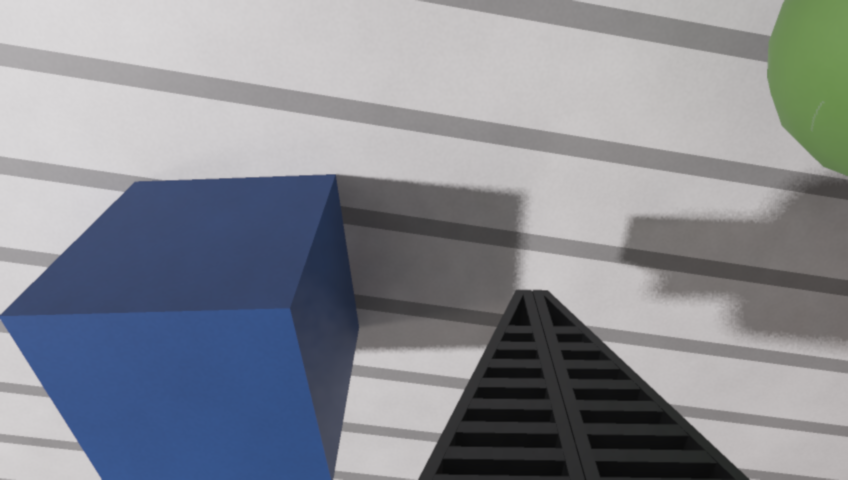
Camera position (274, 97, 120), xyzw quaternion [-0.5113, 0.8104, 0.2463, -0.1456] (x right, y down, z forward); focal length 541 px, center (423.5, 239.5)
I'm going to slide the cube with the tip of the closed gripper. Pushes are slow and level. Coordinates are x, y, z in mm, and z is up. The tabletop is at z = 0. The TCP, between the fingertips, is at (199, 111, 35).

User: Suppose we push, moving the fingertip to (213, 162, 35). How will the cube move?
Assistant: It slides along with almost no turn.
